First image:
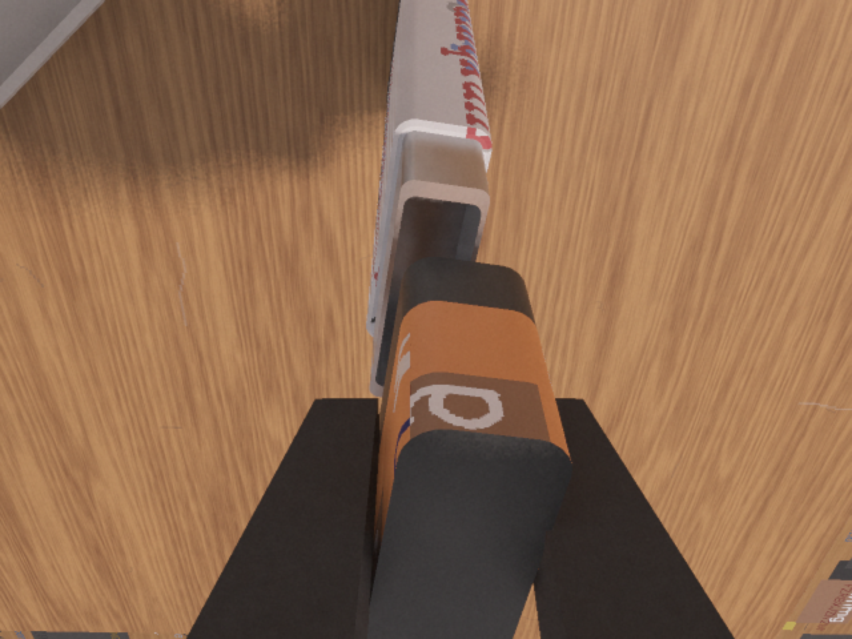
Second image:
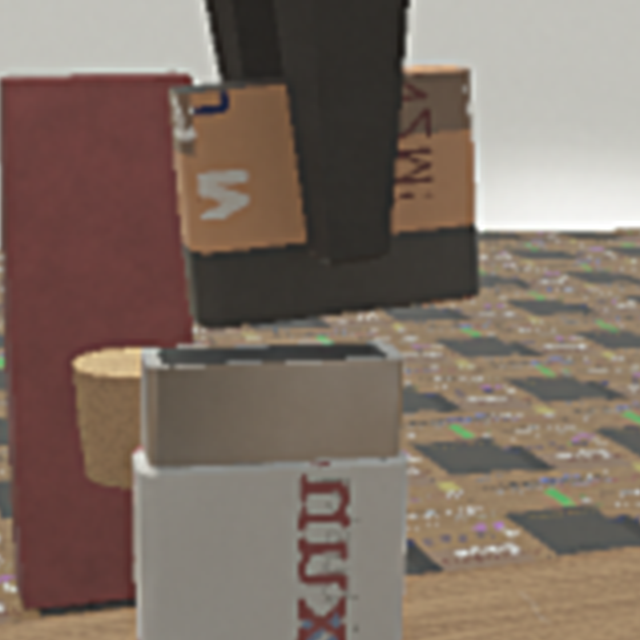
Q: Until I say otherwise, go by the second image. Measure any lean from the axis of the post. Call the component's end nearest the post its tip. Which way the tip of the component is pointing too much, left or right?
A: It points too much to the right.

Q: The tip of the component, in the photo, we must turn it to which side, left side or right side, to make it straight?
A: left

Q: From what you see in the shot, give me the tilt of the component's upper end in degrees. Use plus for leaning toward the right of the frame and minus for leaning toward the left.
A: -5°

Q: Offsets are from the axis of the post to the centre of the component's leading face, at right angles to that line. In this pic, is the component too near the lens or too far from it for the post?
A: Too far

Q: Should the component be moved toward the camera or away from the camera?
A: toward the camera

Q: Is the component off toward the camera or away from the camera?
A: away from the camera

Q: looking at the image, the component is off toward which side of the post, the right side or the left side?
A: the right side

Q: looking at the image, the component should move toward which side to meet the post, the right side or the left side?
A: the left side
